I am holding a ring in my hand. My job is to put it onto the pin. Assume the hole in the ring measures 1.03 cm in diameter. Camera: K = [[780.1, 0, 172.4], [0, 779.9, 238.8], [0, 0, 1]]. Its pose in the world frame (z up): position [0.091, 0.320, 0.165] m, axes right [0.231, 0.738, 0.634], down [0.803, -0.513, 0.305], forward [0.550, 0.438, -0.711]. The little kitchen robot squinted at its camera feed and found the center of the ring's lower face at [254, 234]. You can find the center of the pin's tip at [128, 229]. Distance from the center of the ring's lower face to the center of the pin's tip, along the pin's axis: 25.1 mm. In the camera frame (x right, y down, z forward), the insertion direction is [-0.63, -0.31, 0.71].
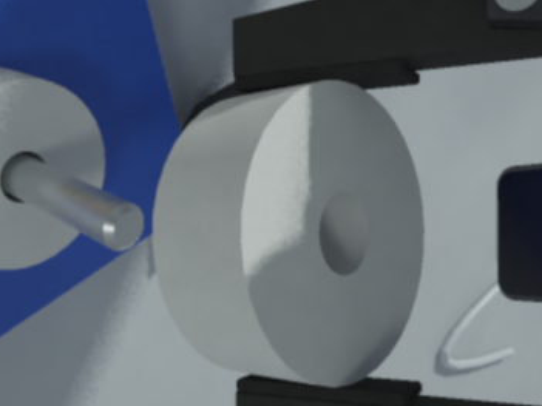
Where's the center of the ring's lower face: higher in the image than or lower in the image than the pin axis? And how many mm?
7 mm higher
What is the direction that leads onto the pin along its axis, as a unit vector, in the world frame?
[0.00, 0.00, -1.00]
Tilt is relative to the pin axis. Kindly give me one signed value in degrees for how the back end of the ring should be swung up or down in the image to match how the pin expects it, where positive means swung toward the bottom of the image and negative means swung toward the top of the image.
+17°
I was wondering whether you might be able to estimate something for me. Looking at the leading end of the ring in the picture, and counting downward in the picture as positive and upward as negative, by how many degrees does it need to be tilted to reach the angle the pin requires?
-17°
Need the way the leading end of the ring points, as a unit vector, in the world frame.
[0.25, -0.17, -0.95]
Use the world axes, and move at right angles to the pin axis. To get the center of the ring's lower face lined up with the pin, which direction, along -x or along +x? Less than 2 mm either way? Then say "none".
+x
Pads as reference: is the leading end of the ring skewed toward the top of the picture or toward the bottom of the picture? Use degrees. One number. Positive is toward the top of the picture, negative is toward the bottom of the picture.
0
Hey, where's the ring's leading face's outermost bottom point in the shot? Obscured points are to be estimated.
[224, 368]
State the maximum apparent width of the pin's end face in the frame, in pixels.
36
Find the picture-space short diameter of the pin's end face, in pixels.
27
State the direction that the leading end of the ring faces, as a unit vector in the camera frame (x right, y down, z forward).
[-0.67, 0.00, 0.74]
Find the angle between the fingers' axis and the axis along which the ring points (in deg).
18
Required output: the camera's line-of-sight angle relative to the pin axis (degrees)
41
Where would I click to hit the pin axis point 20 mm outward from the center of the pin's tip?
[211, 270]
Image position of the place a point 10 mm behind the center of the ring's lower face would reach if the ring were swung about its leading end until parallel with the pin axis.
[309, 257]
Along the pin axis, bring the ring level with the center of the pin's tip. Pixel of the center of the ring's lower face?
[143, 187]
